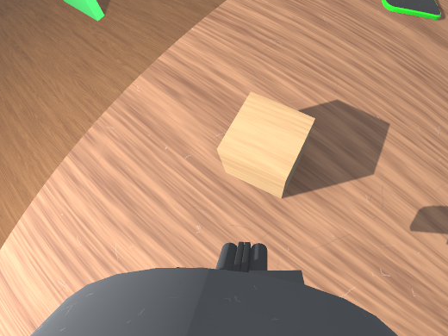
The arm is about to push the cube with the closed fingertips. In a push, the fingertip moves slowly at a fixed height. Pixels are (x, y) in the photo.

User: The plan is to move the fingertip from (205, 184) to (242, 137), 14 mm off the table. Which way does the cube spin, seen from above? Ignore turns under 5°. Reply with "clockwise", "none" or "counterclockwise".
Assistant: clockwise
